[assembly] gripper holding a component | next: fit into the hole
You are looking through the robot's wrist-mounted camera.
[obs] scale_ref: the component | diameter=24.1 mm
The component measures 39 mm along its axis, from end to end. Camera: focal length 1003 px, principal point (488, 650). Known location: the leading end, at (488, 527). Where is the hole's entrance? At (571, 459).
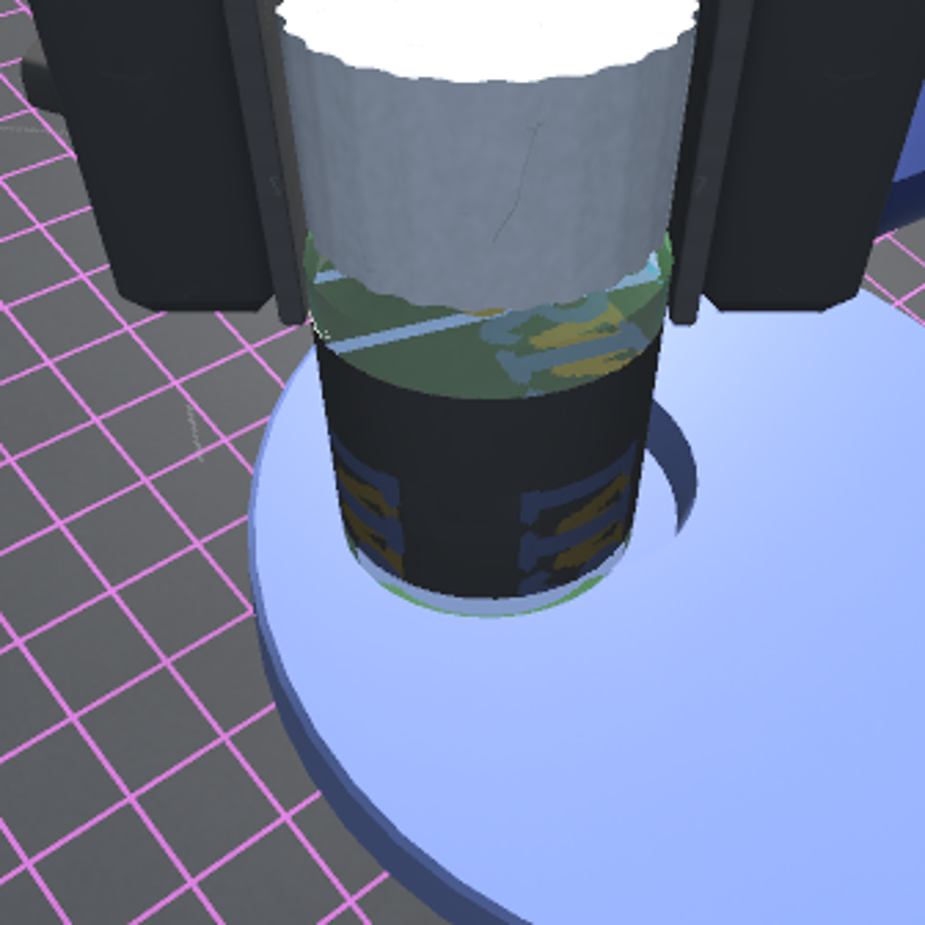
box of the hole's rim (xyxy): [441, 361, 697, 569]
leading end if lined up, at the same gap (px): (588, 410)
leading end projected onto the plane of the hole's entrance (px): (476, 572)

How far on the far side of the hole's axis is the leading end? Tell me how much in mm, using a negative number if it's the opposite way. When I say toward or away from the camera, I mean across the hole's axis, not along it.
-16.0

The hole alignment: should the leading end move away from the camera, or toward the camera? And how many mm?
16.0 mm away

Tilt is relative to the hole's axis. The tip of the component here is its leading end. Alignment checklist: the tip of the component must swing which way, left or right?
left

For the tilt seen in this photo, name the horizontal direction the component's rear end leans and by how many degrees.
Left, 11°

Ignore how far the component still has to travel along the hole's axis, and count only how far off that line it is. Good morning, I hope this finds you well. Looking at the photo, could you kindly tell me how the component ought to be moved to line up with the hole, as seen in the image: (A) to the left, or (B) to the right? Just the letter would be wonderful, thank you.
B

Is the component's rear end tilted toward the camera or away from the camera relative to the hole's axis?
away
